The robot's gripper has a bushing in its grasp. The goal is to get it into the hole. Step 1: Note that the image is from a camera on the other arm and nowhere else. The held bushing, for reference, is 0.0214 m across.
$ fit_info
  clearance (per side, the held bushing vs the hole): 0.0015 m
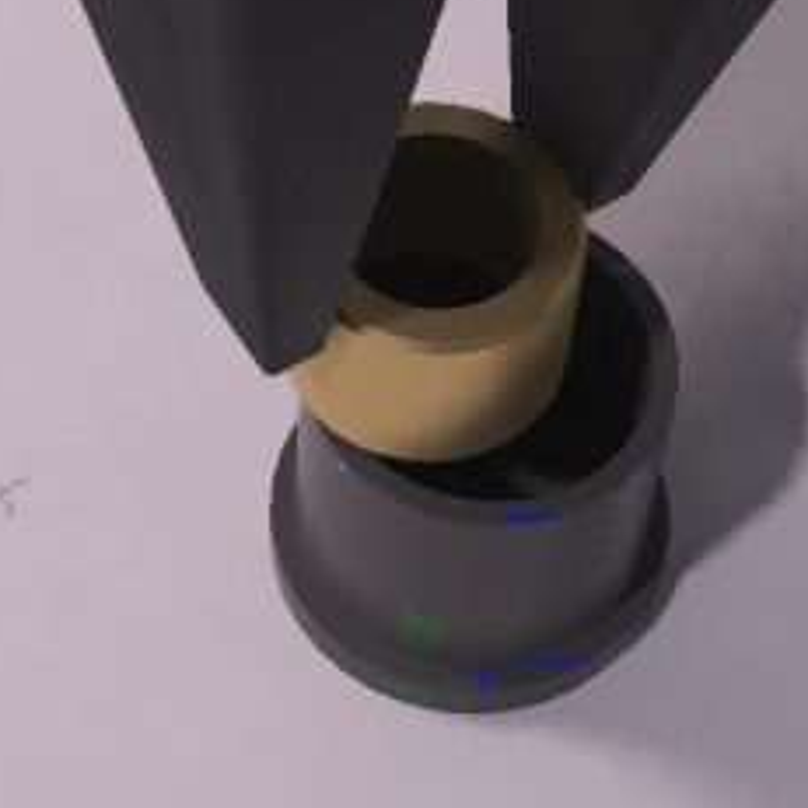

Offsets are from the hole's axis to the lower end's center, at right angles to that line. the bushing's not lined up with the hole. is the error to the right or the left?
to the left

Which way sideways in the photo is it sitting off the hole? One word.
left

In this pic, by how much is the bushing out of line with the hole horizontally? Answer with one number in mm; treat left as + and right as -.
+5.0 mm
